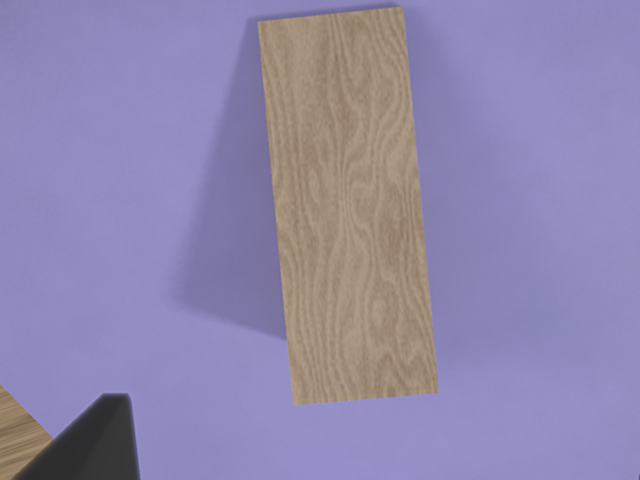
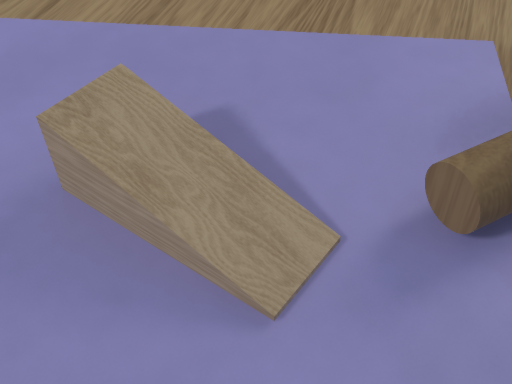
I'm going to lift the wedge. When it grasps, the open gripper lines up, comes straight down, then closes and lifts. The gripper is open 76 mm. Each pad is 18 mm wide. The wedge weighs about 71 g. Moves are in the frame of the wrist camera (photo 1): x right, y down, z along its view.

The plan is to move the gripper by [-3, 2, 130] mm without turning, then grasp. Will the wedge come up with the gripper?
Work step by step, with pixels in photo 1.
Open fingertips: [235, 329] and [447, 328]
Their height above the table: 9 mm
Way in: clear.
The fingers overlap it by 31 mm from their tips.
Width at the pads: 46 mm
Once gripped, the pads press on it head-on.
Weight: about 71 g
Center of mass: [351, 248], 35 mm horizontally from the middle of where it's gripped
The pads can hold that.
Answer: Yes
